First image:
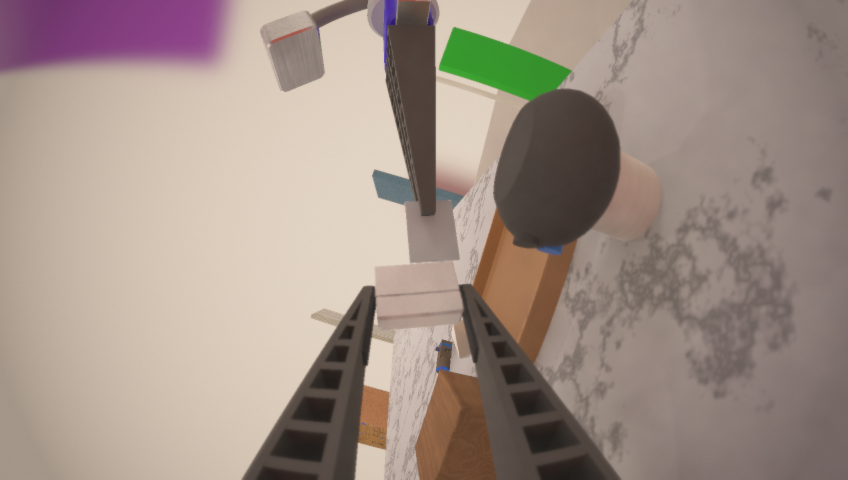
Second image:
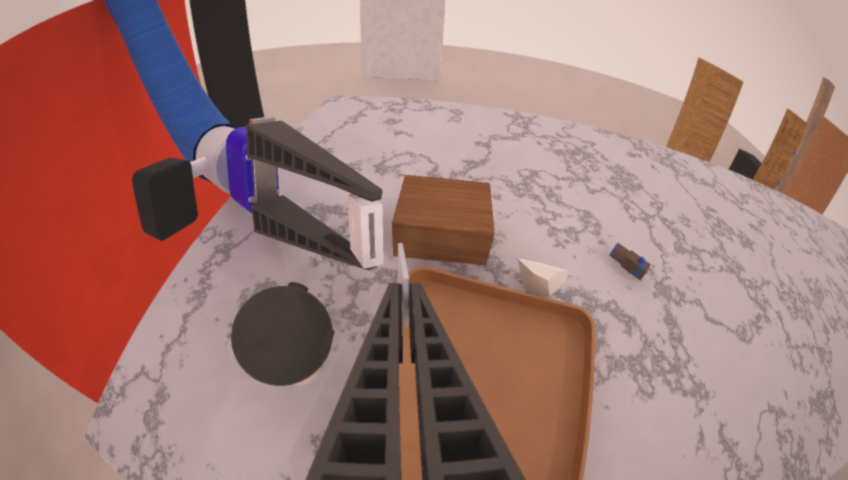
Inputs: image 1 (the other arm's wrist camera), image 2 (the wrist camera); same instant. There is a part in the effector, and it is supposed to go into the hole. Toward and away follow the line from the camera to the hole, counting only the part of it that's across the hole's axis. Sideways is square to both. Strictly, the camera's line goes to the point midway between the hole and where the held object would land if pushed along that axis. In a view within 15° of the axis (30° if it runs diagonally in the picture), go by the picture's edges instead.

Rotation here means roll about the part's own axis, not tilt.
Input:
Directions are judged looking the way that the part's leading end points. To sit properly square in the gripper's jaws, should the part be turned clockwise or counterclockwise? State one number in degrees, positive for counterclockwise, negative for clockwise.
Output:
0
